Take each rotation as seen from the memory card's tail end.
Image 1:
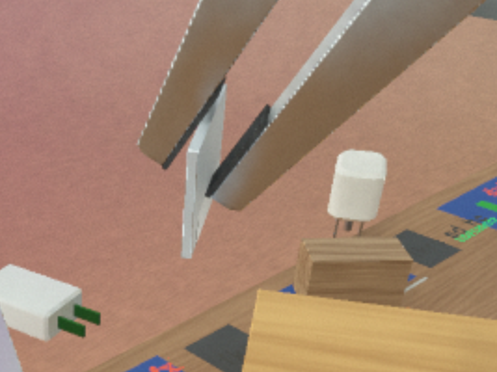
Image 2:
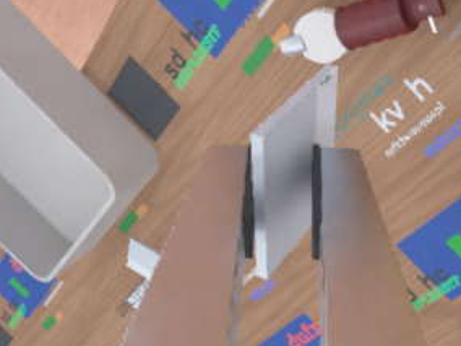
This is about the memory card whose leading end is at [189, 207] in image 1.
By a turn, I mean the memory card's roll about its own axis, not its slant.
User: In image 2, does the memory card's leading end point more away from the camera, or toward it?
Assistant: Away

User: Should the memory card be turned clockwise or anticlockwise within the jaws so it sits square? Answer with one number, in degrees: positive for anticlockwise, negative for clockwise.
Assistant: 29.6
